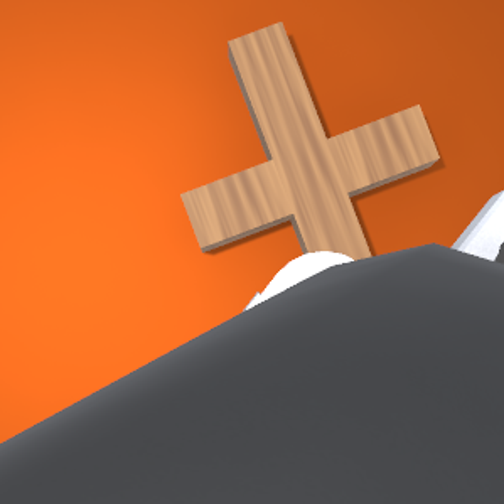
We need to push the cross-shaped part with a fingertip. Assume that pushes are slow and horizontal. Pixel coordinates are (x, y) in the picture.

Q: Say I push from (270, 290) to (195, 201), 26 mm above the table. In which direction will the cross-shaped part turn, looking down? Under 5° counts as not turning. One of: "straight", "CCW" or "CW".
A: CW
